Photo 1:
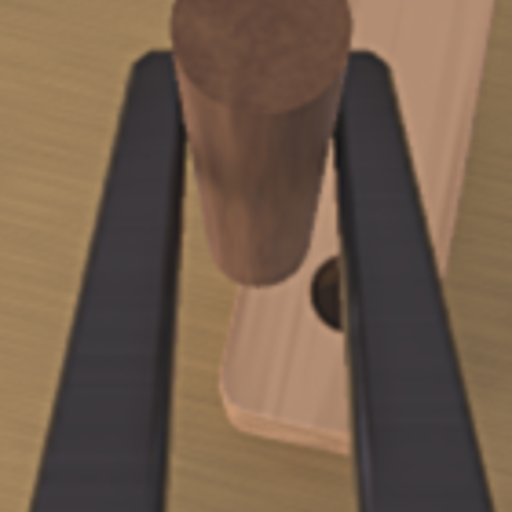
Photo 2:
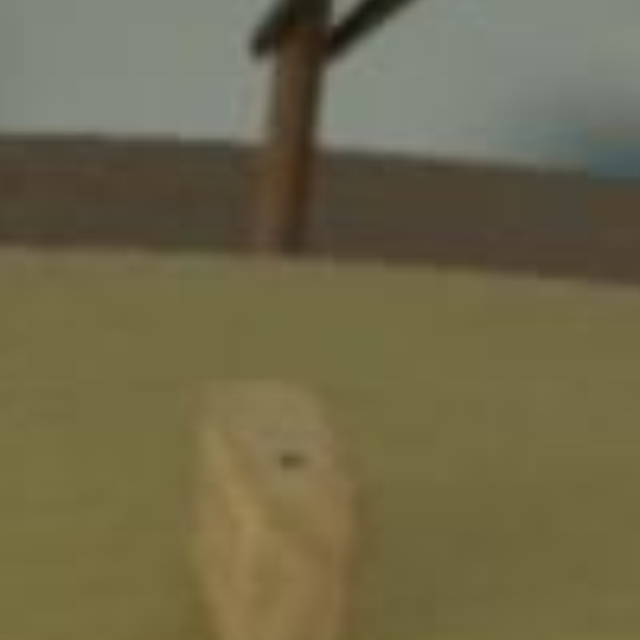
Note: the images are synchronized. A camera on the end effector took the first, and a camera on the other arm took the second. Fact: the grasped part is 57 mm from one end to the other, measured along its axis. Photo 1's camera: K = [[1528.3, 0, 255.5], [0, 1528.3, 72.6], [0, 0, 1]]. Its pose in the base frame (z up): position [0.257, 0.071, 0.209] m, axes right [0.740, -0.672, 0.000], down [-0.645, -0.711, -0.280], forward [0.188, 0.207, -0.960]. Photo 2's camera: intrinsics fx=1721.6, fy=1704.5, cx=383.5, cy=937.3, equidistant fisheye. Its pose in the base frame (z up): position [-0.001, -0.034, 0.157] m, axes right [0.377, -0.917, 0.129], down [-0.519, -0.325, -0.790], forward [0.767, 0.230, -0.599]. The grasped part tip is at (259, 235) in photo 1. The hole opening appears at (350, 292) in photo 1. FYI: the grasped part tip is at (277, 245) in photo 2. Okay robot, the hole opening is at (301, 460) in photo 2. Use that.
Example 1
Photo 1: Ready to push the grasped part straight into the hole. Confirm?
No. Shift the grasped part 10.3 mm right and 1.4 mm up in the image. Then guide it straight in.
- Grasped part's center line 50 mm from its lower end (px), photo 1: (260, 66)
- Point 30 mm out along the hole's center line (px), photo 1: (370, 246)
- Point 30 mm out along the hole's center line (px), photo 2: (320, 310)
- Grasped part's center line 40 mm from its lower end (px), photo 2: (304, 26)
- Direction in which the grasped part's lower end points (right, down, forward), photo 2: [-0.13, 0.79, 0.60]
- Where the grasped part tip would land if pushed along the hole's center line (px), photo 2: (253, 466)
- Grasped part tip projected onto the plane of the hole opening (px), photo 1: (258, 304)
